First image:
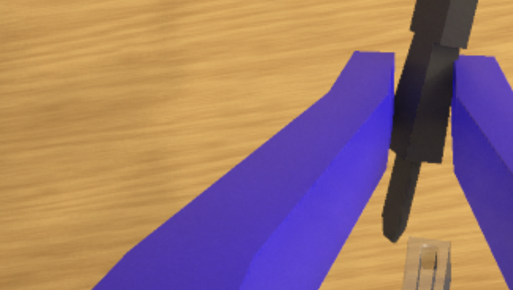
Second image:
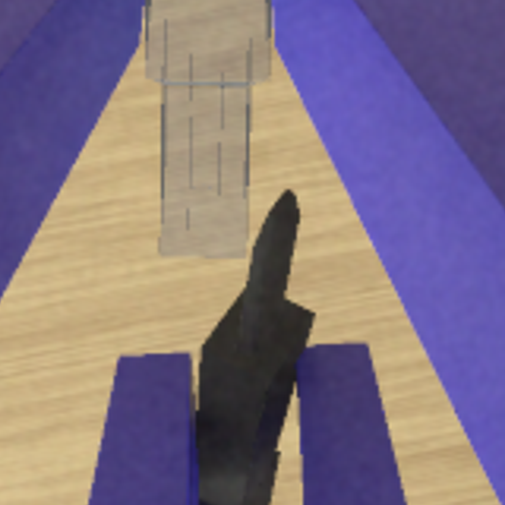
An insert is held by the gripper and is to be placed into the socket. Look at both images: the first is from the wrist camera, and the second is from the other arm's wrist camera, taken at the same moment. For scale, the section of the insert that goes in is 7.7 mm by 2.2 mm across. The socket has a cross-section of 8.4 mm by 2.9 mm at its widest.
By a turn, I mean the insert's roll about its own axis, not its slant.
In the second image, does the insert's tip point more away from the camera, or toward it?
toward
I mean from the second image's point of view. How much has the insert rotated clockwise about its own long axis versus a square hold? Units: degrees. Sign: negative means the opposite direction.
28
